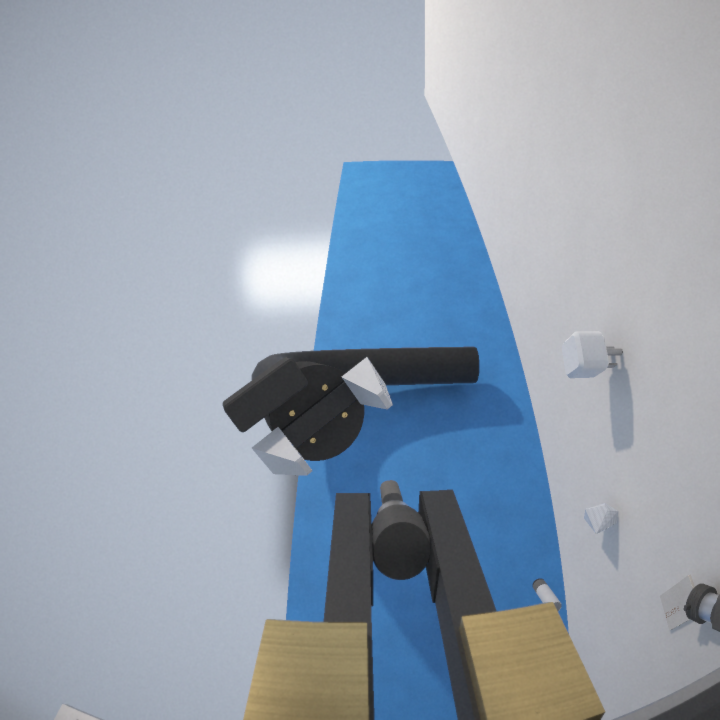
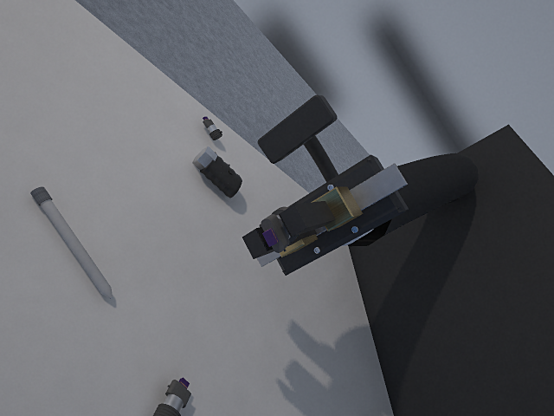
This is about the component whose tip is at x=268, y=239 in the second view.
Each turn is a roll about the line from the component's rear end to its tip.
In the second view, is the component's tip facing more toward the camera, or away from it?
toward
